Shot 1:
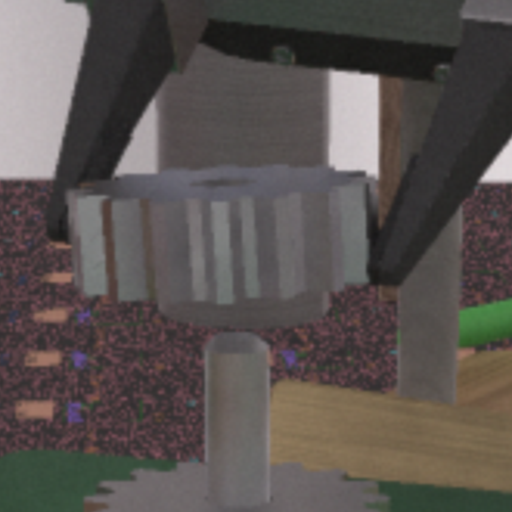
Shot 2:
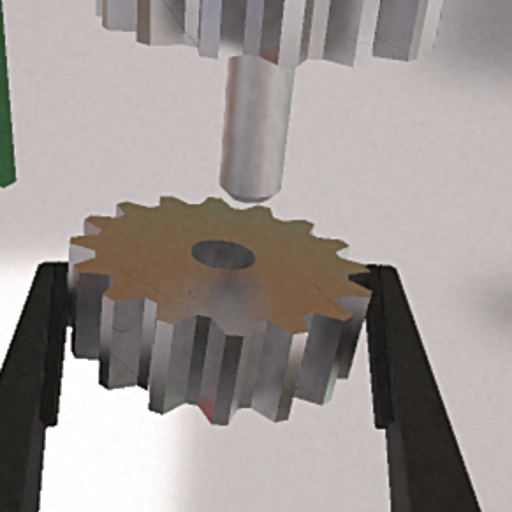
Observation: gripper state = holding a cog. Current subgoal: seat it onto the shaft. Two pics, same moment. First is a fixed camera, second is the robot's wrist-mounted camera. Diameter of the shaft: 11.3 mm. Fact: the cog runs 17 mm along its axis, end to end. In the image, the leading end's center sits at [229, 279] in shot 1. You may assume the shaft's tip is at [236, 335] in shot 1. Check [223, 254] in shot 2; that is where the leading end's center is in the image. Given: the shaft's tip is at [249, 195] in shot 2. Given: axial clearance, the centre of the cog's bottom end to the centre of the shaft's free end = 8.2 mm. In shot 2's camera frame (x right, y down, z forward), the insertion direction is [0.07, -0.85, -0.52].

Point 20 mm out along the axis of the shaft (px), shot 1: [235, 221]
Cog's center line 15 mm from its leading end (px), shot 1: [223, 194]
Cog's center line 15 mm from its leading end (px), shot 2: [212, 325]
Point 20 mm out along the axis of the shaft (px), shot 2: [240, 290]
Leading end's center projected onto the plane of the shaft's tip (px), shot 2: [226, 212]
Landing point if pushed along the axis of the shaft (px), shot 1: [229, 324]

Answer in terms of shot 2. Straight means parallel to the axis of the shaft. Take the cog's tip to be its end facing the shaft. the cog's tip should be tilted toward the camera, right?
yes

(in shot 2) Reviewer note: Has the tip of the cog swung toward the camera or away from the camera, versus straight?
The tip has swung 2° away from the camera.

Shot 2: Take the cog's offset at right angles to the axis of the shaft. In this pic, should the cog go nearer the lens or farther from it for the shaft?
Farther

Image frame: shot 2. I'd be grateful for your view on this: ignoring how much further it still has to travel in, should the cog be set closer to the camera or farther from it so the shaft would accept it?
farther

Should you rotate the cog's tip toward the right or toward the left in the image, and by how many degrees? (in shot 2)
Toward the left, 4°

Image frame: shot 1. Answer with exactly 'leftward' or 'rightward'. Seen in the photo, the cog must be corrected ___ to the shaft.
rightward

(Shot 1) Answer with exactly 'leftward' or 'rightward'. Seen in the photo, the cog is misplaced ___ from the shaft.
leftward

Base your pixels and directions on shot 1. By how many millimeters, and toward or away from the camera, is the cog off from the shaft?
9.0 mm away from the camera.

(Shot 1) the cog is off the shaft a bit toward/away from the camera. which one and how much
away, 9.0 mm
